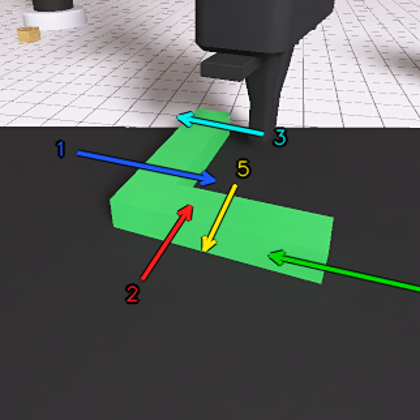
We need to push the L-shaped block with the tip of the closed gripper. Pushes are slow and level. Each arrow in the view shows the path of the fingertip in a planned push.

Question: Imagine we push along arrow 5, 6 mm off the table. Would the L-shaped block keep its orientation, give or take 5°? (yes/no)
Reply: no

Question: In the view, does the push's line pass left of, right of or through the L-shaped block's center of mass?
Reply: Right of it

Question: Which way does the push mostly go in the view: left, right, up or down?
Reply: down
